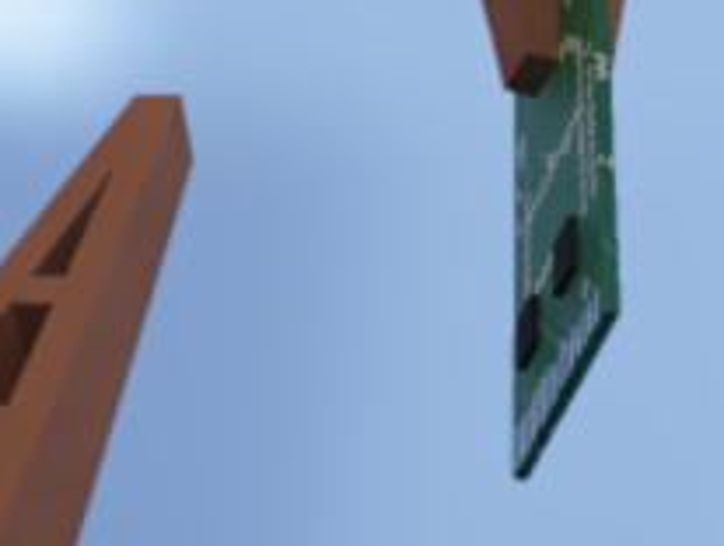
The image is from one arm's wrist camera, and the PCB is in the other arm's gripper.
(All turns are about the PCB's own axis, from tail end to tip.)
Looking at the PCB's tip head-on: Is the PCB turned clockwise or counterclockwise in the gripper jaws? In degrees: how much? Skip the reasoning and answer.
Counterclockwise, 7 deg

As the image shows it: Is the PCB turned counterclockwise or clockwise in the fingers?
Counterclockwise
